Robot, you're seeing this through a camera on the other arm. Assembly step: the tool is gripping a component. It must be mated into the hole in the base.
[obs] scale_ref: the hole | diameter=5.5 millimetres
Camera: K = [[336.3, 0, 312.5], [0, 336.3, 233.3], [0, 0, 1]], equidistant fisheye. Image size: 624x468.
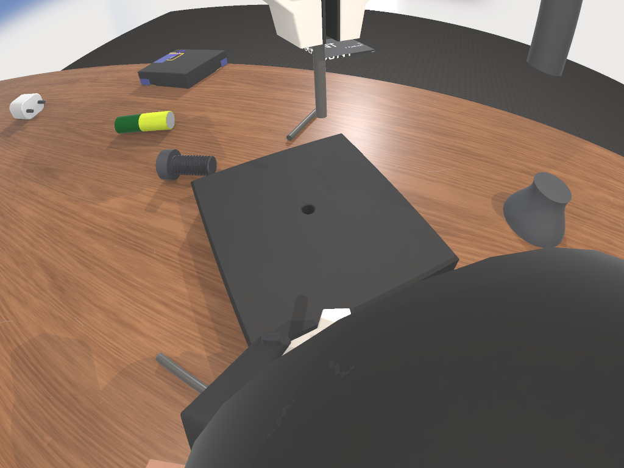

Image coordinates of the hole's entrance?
(308, 208)
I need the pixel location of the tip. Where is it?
(321, 115)
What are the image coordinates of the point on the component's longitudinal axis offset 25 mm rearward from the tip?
(319, 54)
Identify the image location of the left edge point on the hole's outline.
(301, 209)
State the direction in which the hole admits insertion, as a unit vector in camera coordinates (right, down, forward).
[0.03, 0.64, 0.77]
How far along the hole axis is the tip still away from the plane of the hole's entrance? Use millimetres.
36 mm
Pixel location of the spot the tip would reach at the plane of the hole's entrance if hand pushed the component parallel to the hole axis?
(322, 185)
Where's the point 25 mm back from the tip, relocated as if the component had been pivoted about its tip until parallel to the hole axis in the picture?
(320, 55)
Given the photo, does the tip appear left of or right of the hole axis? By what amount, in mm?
right, 7 mm
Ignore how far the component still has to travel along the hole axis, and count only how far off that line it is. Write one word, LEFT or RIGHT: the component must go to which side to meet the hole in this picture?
LEFT
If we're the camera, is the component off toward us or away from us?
away from us
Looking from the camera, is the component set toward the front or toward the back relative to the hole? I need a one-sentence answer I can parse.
It is set toward the back.
